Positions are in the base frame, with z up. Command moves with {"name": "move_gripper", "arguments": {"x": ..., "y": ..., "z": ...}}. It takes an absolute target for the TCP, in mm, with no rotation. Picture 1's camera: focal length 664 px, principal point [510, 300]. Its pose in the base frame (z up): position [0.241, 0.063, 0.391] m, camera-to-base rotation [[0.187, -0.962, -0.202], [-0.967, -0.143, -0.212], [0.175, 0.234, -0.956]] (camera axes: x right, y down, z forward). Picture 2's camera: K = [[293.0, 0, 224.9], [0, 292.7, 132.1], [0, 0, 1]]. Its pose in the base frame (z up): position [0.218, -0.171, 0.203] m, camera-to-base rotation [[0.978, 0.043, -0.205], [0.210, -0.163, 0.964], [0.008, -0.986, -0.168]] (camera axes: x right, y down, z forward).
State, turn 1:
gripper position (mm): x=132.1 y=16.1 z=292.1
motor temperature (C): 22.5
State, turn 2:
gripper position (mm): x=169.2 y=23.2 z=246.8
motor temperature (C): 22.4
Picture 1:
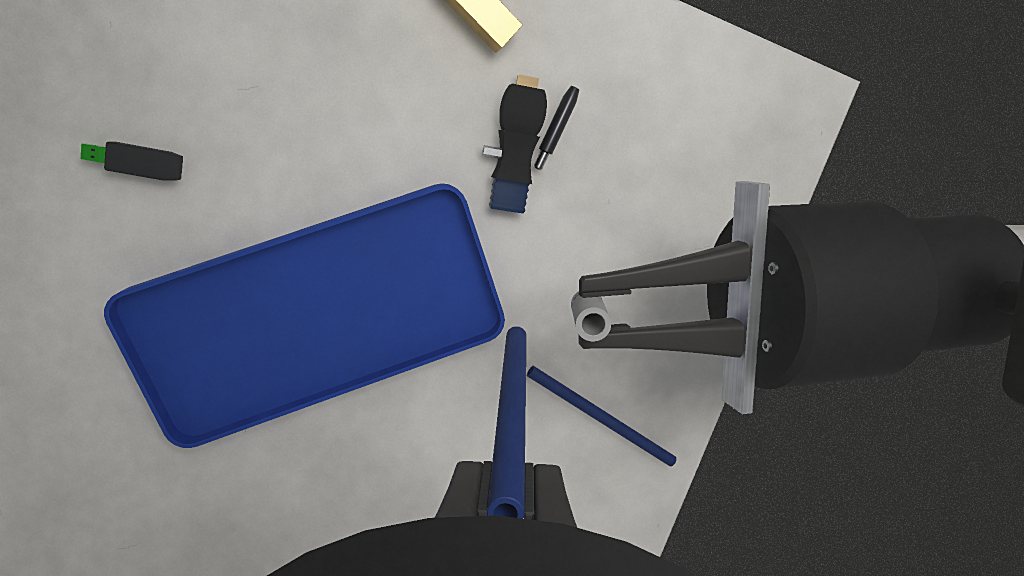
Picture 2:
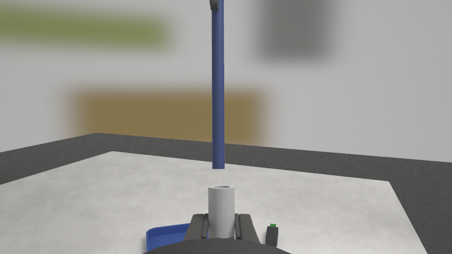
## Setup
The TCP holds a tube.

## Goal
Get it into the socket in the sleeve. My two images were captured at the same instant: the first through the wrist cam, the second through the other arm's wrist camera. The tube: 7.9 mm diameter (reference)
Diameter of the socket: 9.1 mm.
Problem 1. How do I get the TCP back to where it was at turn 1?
{"name": "move_gripper", "arguments": {"x": 132.1, "y": 16.1, "z": 292.1}}
